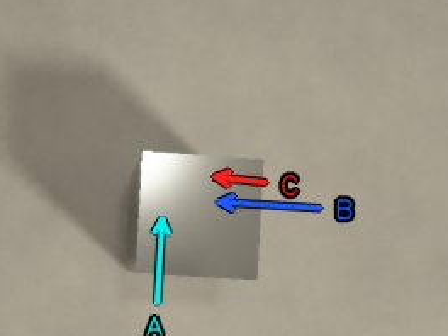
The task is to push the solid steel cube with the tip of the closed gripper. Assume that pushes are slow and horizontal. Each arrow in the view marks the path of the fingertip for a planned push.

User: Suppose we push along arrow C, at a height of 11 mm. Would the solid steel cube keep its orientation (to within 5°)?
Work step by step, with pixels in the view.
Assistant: The push goes from (265, 182) to (215, 176).
In the view, it goes mostly left.
The center of mass is at (186, 221). Projected to the push's height, it's at (179, 223).
The push's line passes above the center of mass.
Pushing left, above the center of mass, turns it counterclockwise.
Answer: No
